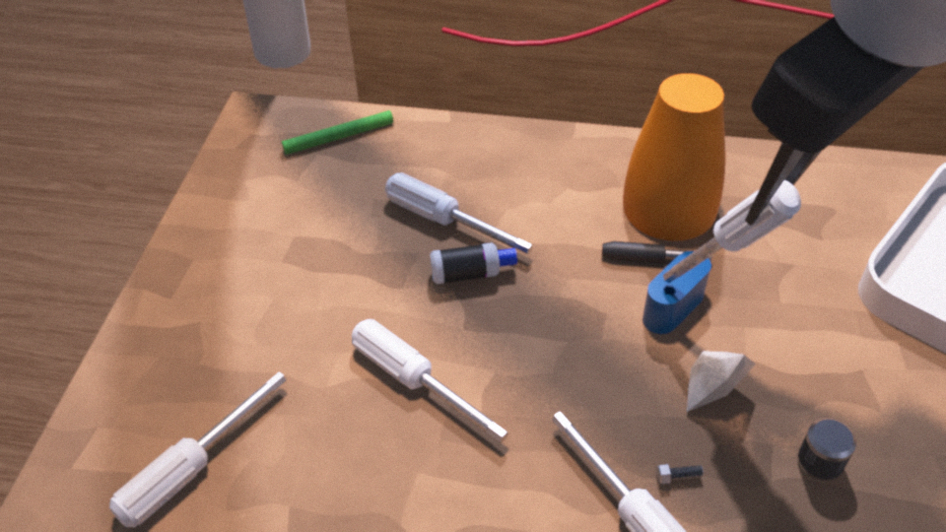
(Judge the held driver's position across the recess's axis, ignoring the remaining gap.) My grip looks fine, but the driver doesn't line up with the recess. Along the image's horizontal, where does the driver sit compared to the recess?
To the left of it.
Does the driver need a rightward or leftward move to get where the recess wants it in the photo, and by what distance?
Rightward, 2.5 mm
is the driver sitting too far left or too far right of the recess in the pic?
too far left
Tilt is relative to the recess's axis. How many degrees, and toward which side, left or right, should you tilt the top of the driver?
25.0 degrees, left
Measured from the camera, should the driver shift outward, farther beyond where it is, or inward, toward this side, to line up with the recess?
Inward
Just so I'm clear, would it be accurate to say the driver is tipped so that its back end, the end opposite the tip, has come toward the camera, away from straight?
Yes
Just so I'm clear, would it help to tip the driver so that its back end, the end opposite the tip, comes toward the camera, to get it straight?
No
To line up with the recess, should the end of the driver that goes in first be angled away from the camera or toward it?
toward
